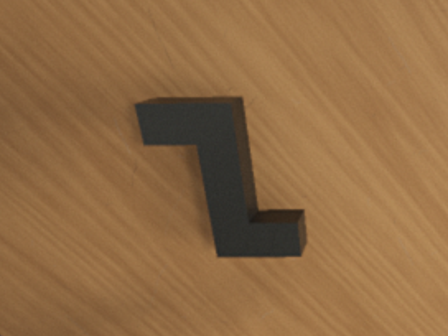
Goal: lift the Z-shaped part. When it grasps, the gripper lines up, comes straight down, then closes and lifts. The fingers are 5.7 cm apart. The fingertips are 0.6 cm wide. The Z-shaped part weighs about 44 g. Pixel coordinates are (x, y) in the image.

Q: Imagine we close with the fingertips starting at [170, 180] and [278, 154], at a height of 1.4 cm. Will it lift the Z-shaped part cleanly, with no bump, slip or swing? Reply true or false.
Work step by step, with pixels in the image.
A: Way in: clear.
The fingers overlap it by 0.6 cm from their tips.
Width at the pads: 2.0 cm
Once gripped, the pads press on it about 10° from head-on.
Weight: about 44 g
Center of mass: [229, 179], 0.7 cm horizontally from the middle of where it's gripped
The pads can hold that.
Answer: true
